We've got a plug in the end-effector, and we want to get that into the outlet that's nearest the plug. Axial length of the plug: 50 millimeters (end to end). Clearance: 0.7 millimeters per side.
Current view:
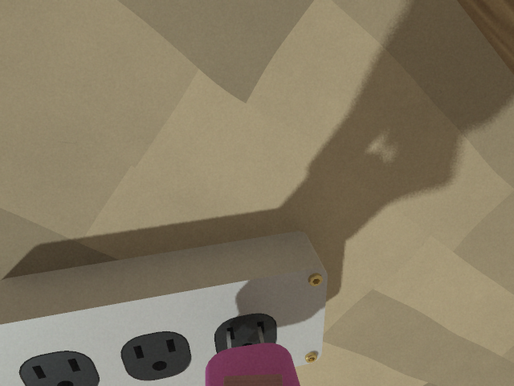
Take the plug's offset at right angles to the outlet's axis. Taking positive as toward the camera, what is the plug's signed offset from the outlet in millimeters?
+2 mm
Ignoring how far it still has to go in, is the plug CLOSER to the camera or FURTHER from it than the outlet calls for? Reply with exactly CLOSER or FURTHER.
CLOSER
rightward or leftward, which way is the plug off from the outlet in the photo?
leftward
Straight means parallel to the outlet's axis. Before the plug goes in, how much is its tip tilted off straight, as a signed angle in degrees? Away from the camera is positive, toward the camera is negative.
+11°
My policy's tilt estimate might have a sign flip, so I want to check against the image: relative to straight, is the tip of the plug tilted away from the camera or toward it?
The tip is tilted away from the camera.
